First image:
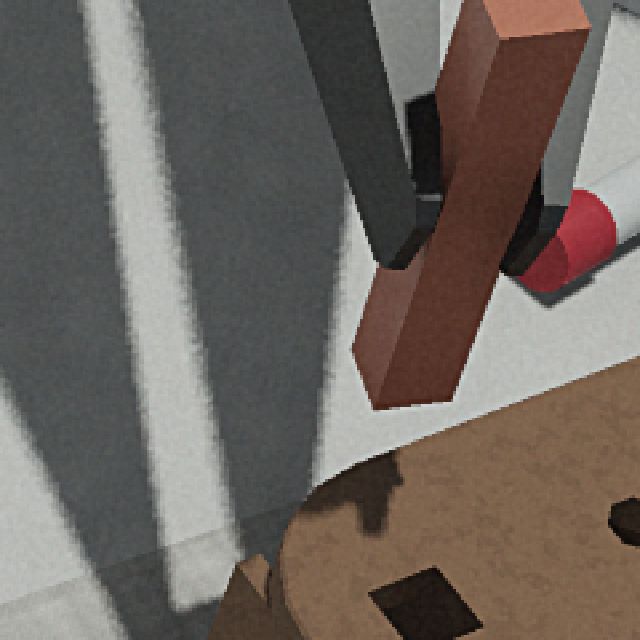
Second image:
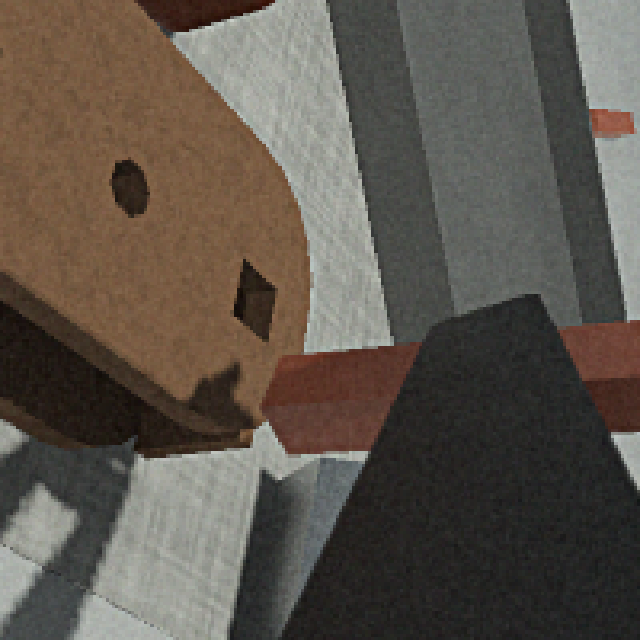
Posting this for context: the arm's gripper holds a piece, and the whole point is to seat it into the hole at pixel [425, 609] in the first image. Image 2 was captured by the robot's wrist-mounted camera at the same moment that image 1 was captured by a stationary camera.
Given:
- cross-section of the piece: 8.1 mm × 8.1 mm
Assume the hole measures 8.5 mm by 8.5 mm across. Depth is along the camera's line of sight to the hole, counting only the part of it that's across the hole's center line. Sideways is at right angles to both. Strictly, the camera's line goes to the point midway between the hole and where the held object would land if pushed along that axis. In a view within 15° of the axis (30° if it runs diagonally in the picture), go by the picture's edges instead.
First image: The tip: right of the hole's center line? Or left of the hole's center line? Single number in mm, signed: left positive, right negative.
+11.7
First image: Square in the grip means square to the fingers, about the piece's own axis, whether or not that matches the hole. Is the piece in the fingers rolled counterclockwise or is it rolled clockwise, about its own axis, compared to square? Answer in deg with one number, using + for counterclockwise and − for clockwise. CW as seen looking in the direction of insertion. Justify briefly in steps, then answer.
Across its tip, its midline runs from (361, 380) to (440, 370)
Square in the fingers, that would run from (360, 374) to (441, 375)
So it's rolled about 10° counterclockwise
=> +10
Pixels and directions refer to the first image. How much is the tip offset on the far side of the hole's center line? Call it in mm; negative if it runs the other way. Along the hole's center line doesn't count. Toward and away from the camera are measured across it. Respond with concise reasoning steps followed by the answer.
The first image: tip at (401, 375), hole at (425, 609)
The second image: tip at (284, 405), hole at (255, 301)
Let g be the gap along the axis, d the offset away from the first image's camera, and s the offset to the right in the first image
s ≈ -11.7 mm
In the first image it looks 20.4 mm out along the axis: 0.66 g + 0.75 d + 0.02 s = 20.4
In the second image it looks 1.3 mm out along the axis: 0.84 g - 0.54 d - 0.02 s = 1.3
Solving: g = 12.1 mm, d = 16.9 mm
=> +16.9
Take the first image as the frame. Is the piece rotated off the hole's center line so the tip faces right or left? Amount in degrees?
Right, 3°
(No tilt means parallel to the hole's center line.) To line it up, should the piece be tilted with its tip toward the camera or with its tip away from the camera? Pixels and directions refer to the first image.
Tilt it 3° with its tip toward the camera.
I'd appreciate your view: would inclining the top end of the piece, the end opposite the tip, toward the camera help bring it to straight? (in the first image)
No
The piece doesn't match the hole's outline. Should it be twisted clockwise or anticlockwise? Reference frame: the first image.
anticlockwise
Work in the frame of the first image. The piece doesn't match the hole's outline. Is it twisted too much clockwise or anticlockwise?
clockwise
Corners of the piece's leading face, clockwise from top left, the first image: (350, 349), (428, 339), (452, 401), (373, 411)
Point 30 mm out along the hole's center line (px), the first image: (520, 412)
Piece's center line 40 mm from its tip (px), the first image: (502, 83)
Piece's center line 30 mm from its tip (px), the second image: (533, 384)
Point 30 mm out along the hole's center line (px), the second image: (462, 266)
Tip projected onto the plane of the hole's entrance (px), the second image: (199, 416)
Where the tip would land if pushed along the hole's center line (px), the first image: (368, 452)
